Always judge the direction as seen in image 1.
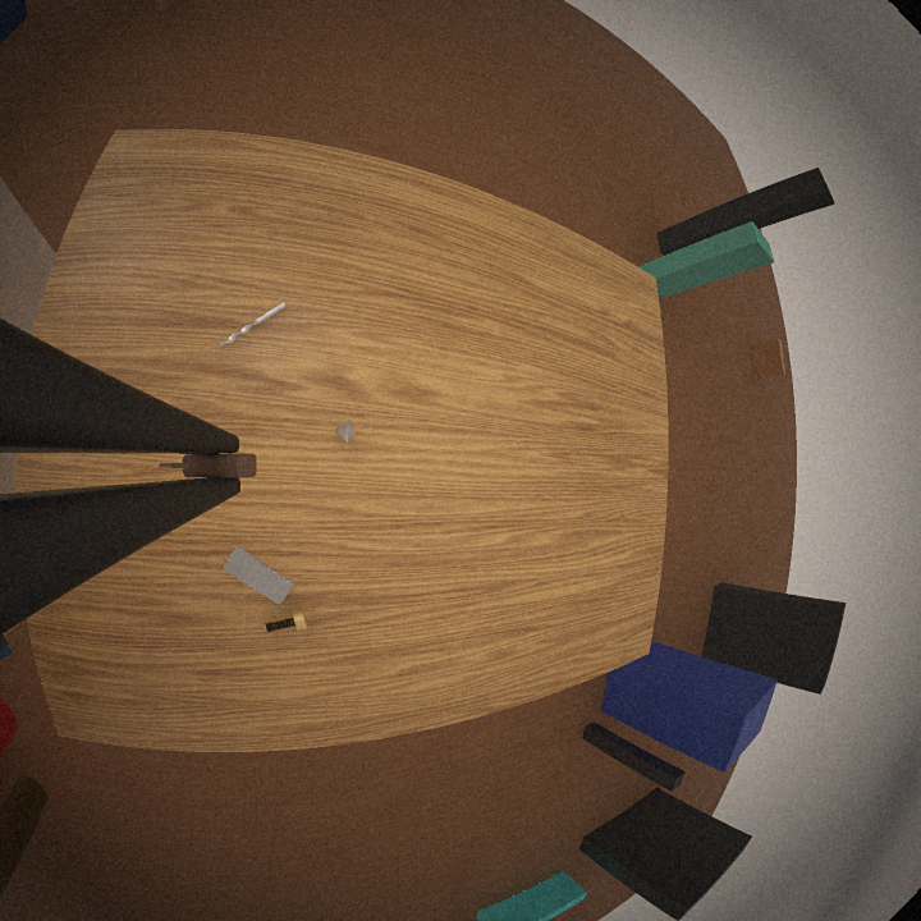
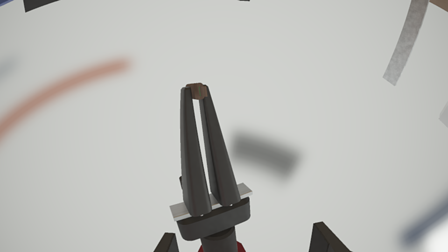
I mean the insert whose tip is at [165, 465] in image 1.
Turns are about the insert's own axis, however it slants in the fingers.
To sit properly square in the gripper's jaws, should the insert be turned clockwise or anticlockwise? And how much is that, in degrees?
Clockwise, 1°
